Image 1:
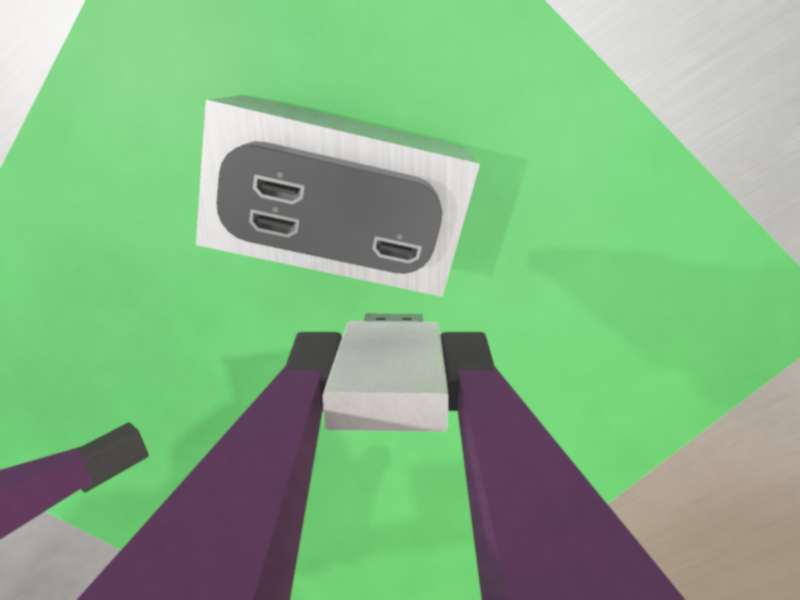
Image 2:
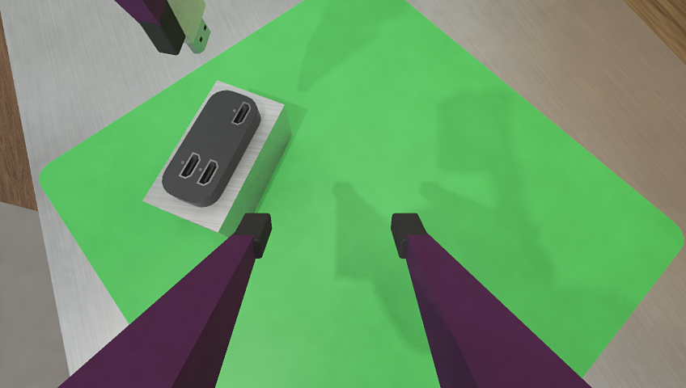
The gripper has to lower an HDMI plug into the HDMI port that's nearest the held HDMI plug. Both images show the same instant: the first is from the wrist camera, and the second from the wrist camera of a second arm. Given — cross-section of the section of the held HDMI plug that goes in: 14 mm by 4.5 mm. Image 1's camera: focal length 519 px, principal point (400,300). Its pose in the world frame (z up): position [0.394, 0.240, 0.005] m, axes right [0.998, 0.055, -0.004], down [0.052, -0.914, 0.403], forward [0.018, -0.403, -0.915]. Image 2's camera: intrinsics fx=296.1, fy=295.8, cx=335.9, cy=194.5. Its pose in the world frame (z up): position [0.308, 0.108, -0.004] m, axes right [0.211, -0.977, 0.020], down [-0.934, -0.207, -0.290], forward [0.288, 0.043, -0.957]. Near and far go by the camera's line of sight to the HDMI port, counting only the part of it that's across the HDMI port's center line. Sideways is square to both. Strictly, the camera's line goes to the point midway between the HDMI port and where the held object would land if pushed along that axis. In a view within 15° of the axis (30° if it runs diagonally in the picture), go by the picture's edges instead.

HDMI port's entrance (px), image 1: (396,250)
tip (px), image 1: (394,321)
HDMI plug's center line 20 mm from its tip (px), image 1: (391,355)
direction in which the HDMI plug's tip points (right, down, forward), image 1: [0.02, -0.31, 0.95]
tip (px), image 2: (203,41)
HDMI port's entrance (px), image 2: (242,113)
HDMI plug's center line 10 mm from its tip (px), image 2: (190,21)
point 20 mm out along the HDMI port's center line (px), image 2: (231,94)
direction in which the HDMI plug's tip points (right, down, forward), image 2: [0.08, 0.29, 0.95]
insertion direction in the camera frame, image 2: [-0.02, 0.29, 0.96]
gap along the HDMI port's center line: 57.2 mm
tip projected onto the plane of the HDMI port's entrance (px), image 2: (240,113)
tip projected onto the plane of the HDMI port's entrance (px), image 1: (396,248)

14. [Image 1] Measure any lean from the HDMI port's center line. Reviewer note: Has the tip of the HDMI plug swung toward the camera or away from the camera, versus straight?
The tip has swung 6° away from the camera.

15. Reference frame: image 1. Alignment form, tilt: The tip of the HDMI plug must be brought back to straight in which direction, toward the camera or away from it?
The tip must be brought back 6° toward the camera.

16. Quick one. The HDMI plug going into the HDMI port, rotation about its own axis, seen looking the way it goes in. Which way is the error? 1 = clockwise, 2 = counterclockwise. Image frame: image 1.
2

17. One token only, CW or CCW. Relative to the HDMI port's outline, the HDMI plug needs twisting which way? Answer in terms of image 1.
CW

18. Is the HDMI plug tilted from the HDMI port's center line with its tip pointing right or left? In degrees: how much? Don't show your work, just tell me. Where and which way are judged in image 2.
5 degrees right
